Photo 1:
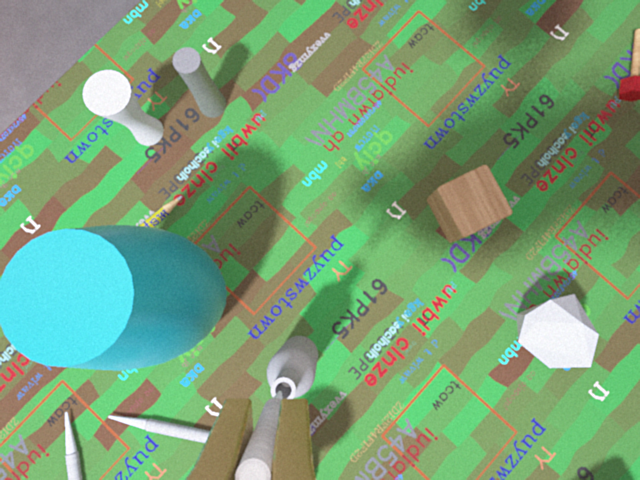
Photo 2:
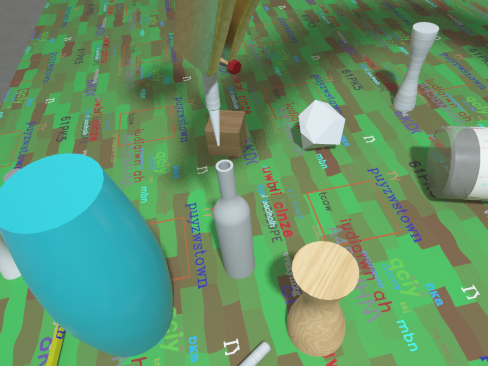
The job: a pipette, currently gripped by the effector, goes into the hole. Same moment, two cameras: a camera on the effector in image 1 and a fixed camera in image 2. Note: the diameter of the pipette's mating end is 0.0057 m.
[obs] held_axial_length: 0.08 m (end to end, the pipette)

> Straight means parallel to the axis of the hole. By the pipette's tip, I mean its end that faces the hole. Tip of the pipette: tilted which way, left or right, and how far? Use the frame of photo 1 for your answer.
2° to the left

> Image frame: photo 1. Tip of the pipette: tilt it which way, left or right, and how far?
2° to the right

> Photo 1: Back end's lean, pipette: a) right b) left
a

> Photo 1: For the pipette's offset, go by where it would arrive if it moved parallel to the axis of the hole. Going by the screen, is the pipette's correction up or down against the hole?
The correction is down on the screen.

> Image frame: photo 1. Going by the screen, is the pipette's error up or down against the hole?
The error is up on the screen.
